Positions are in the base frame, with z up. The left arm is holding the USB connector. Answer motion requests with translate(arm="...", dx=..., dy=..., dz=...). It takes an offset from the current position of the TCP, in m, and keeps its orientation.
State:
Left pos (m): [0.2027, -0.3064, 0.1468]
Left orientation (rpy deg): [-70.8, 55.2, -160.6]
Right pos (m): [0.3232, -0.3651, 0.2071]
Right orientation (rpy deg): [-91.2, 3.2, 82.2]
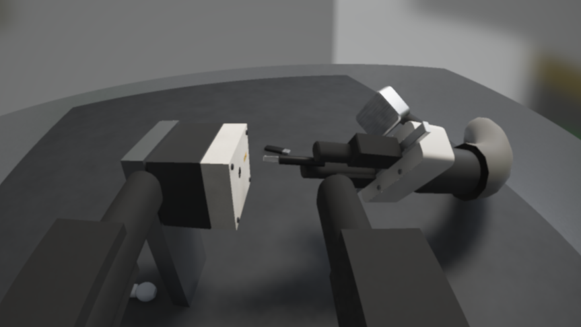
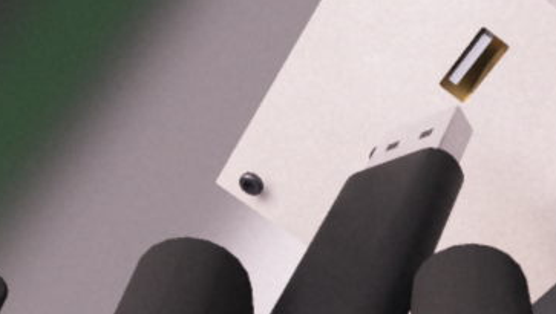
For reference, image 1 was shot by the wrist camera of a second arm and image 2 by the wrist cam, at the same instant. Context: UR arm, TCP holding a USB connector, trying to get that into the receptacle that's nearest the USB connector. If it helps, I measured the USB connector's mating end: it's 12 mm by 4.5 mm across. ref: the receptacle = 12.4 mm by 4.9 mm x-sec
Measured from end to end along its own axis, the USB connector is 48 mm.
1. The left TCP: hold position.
translate(arm="left", dx=0.0000, dy=0.0000, dz=0.0000)
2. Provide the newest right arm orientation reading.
[-91.2, 3.2, 82.2]
